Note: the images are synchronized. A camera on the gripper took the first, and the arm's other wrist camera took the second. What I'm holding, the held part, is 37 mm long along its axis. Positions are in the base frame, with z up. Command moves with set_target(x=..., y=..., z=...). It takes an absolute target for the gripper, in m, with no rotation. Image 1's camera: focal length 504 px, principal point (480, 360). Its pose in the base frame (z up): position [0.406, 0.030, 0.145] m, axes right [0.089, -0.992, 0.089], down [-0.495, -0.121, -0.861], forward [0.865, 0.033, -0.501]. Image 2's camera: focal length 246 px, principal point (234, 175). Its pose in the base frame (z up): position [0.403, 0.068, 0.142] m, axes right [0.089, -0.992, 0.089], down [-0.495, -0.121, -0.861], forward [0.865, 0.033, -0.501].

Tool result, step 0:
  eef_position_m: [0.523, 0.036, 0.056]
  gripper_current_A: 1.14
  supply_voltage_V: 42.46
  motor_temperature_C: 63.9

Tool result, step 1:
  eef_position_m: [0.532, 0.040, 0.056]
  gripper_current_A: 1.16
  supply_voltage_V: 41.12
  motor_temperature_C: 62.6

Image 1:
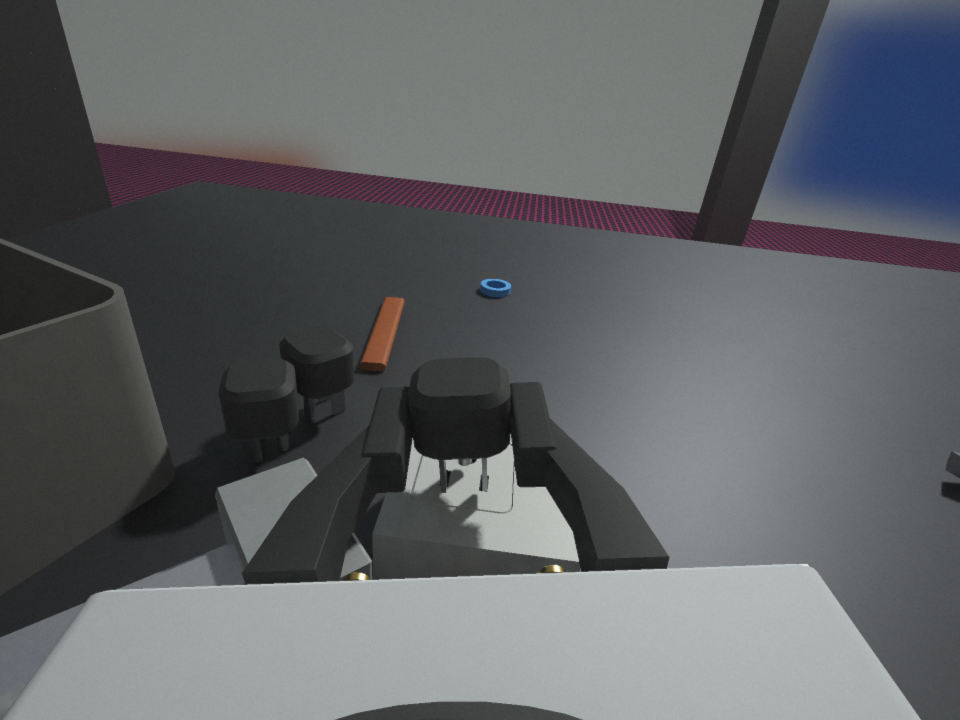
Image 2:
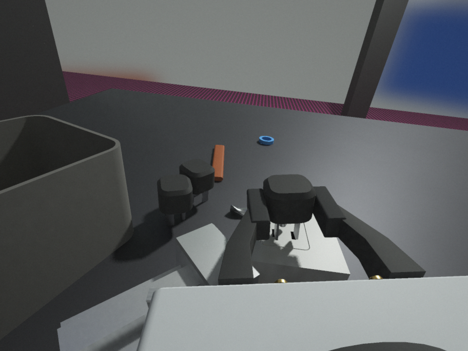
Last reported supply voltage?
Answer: 41.12 V
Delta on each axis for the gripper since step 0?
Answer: [0.009, 0.004, 0.000]
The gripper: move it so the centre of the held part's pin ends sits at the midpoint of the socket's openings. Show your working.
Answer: Now at [0.532, 0.040, 0.056]
Move by [0.005, 0.000, -0.003]
x: 0.532 + 0.005 = 0.537
y: 0.040 + 0.000 = 0.040
z: 0.056 - 0.003 = 0.053
=> set_target(x=0.537, y=0.040, z=0.053)
